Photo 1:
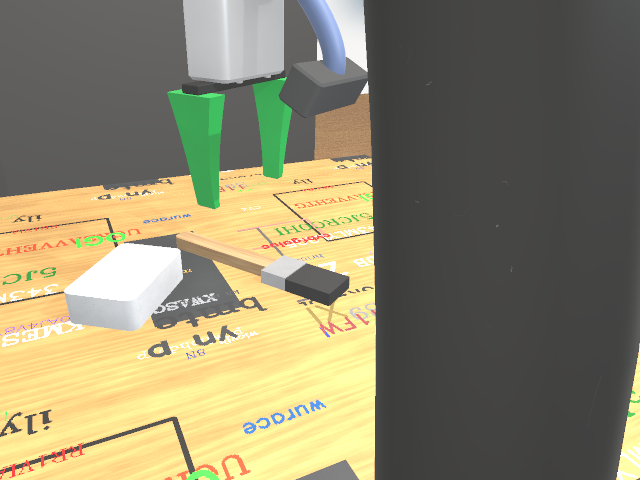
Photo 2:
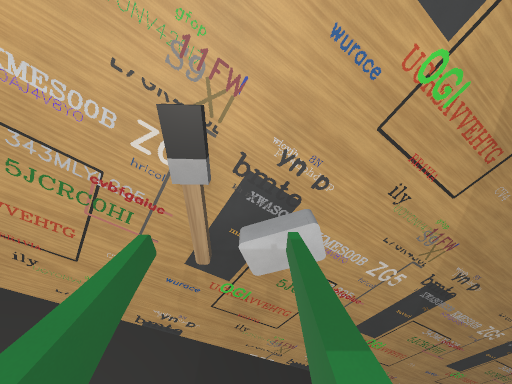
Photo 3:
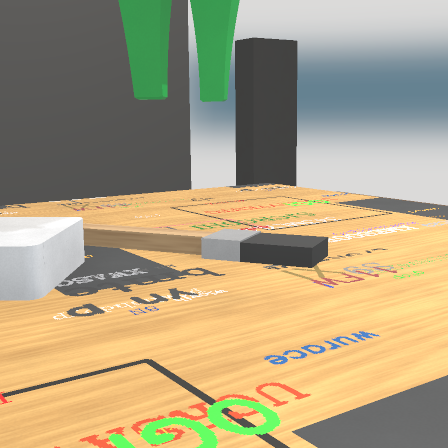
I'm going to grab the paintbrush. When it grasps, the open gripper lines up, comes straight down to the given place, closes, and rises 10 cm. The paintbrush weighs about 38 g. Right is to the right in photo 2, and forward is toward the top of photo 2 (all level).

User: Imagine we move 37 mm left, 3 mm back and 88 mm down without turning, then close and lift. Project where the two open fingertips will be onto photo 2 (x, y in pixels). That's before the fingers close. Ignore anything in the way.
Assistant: (159, 182) and (235, 181)

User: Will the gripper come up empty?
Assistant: No

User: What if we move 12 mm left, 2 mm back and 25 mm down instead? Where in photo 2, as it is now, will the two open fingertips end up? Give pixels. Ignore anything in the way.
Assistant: (154, 219) and (263, 218)

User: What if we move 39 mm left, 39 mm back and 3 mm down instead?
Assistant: (114, 283) and (226, 280)

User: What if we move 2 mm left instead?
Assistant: (149, 243) and (282, 241)

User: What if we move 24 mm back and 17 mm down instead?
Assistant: (174, 250) and (280, 248)
